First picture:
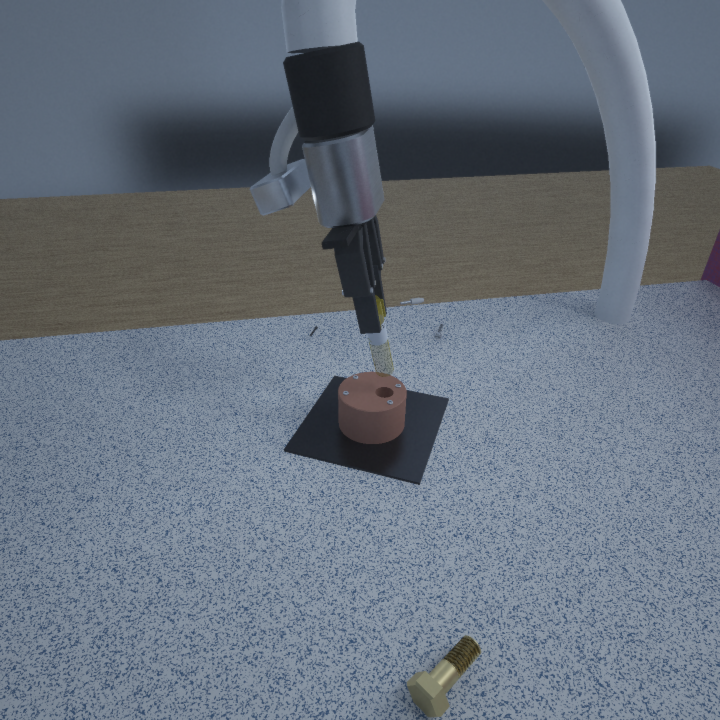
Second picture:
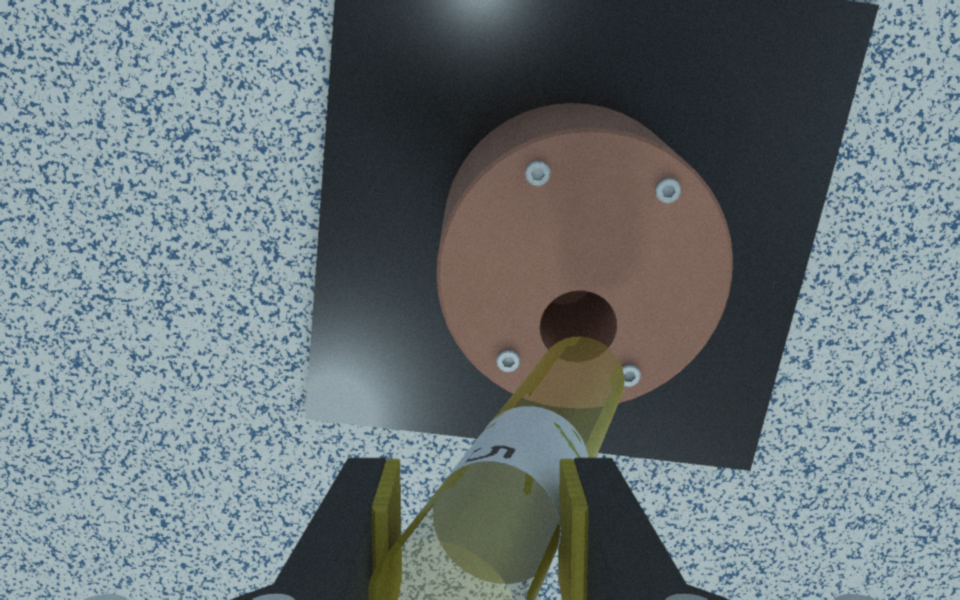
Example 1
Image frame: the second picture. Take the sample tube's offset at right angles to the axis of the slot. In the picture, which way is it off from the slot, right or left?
left
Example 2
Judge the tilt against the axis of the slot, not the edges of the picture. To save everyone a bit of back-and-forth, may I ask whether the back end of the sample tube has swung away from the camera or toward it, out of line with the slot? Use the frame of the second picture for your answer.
Toward
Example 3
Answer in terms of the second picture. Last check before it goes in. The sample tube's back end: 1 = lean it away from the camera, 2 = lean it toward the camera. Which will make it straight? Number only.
1
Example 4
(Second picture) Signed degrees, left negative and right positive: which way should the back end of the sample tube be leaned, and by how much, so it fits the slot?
+14°
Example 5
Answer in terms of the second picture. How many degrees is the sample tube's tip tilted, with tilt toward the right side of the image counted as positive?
14°
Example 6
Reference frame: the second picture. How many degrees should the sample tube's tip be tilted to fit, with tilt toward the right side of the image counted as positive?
-14°
